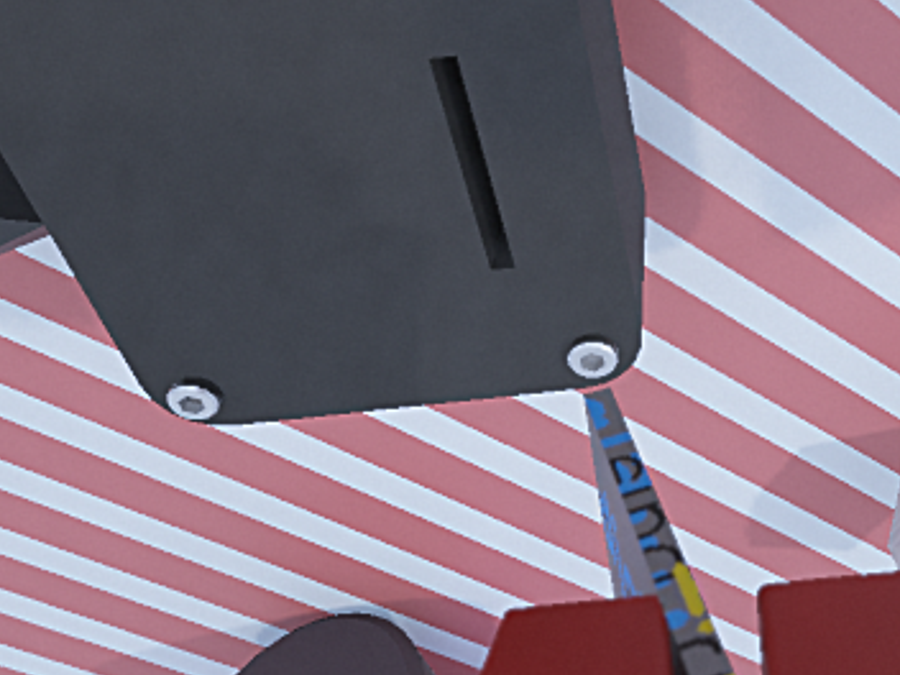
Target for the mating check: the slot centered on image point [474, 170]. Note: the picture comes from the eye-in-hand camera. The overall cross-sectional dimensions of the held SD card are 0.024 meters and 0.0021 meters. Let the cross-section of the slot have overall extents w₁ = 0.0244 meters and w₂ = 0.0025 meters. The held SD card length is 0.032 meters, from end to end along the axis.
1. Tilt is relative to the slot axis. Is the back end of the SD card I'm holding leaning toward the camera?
Yes.
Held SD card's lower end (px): (615, 521)
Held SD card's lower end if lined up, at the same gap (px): (409, 387)
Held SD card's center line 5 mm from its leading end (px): (631, 566)
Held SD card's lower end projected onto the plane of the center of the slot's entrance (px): (627, 293)
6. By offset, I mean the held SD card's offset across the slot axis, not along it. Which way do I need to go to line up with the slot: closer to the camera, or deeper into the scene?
Closer to the camera.
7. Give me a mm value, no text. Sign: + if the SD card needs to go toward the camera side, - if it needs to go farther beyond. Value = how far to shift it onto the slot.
13
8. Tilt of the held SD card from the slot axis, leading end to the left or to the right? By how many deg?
Left, 13.4 degrees
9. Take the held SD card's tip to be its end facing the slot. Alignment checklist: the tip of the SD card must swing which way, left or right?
right
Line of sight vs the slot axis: 37.3 degrees
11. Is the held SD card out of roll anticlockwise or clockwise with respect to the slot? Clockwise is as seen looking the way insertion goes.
Clockwise
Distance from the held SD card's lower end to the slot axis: 21 mm
